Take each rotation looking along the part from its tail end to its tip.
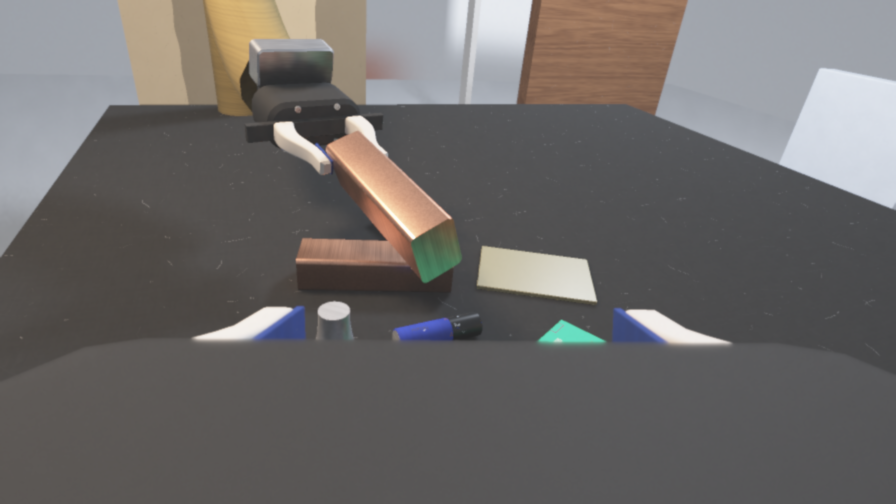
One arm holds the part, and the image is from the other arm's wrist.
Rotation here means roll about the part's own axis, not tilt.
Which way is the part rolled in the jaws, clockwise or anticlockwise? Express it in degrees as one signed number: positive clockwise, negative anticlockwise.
22
